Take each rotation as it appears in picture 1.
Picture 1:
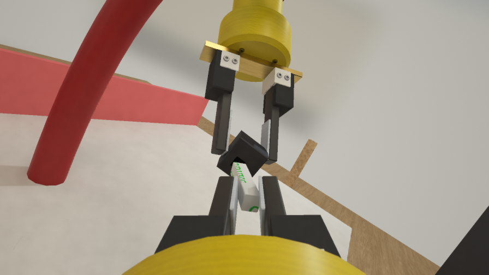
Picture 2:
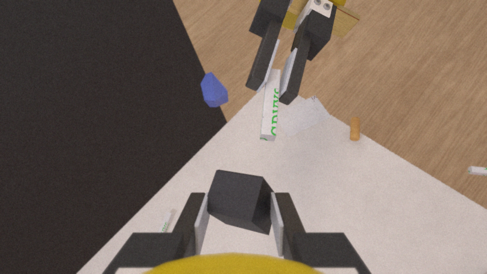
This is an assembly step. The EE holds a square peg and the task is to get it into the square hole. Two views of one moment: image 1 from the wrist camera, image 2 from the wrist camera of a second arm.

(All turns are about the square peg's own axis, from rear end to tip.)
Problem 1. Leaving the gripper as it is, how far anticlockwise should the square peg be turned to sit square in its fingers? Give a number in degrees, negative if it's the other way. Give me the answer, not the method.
+15
